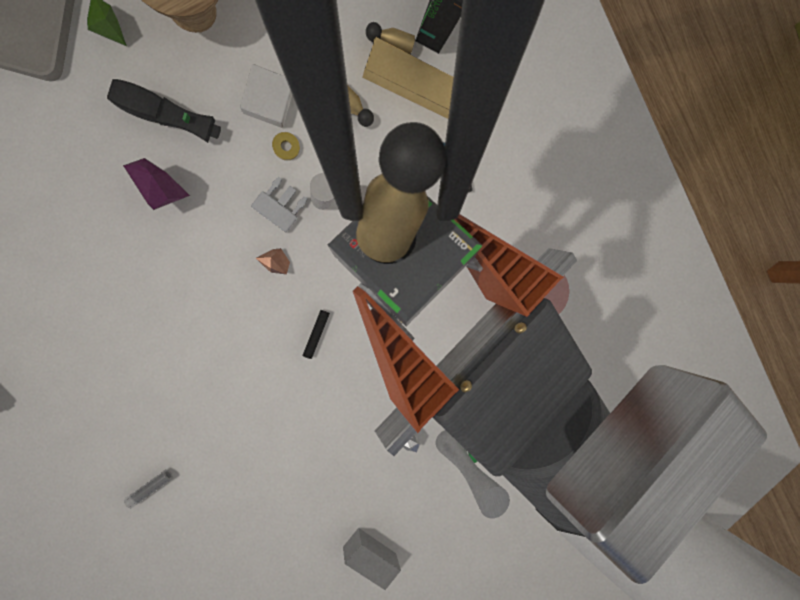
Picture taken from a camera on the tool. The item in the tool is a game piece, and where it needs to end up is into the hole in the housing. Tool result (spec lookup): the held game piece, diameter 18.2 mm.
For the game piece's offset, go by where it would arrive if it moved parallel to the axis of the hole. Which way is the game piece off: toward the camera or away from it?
Toward the camera, 1.5 mm.
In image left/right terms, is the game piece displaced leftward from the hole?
Yes
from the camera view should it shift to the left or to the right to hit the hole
to the right
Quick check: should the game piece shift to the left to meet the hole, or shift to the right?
It should shift to the right.
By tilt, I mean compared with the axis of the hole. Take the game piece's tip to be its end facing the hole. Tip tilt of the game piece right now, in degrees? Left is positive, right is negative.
+13.9°
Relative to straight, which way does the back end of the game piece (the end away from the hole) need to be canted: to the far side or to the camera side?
Camera side
